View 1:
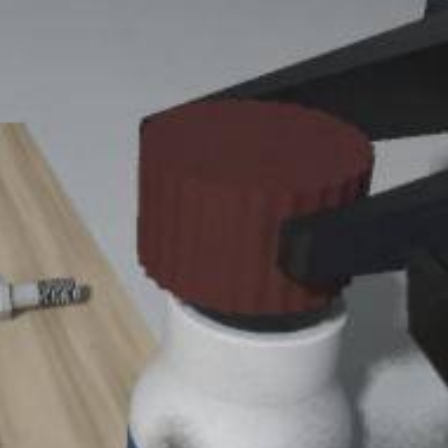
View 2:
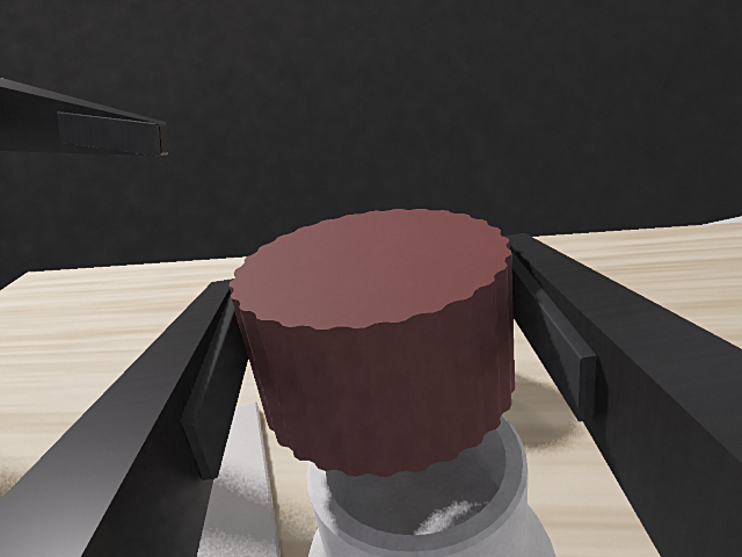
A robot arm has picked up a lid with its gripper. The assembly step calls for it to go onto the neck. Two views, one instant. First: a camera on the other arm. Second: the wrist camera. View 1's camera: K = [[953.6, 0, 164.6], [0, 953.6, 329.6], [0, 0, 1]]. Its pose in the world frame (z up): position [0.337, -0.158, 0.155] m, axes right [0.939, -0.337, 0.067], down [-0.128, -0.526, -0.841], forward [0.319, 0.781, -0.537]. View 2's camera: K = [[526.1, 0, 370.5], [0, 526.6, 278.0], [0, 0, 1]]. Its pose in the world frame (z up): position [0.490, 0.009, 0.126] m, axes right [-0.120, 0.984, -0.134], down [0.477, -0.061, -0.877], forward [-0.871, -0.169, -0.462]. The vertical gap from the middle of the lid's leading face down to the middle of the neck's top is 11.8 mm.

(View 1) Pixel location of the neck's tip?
(257, 293)

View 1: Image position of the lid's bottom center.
(245, 255)

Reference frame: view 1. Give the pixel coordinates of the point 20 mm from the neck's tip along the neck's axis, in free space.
(269, 208)

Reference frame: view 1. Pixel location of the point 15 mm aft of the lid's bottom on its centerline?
(252, 188)

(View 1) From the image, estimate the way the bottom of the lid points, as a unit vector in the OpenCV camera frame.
[-0.04, 0.83, 0.56]

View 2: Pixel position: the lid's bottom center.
(387, 381)

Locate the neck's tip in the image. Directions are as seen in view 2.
(413, 454)

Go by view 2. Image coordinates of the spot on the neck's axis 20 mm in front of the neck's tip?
(401, 364)

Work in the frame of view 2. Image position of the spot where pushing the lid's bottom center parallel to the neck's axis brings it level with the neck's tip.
(395, 430)

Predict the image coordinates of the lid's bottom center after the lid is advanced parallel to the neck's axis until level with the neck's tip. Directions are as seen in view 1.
(239, 305)

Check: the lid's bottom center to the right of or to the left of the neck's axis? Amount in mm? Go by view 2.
Left, 2.8 mm

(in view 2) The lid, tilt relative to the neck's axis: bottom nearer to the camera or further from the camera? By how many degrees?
Nearer, 2 deg

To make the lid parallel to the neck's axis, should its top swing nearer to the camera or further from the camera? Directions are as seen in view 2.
Nearer

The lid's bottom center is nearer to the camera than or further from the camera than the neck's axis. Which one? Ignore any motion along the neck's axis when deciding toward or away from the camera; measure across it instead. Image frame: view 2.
Further

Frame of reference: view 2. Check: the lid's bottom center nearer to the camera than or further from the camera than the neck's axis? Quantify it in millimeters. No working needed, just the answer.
Further, 6.5 mm

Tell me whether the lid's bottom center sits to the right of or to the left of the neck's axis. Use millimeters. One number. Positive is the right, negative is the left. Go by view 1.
-3.5

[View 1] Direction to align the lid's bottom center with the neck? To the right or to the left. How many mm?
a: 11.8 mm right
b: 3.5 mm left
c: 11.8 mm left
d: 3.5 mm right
d
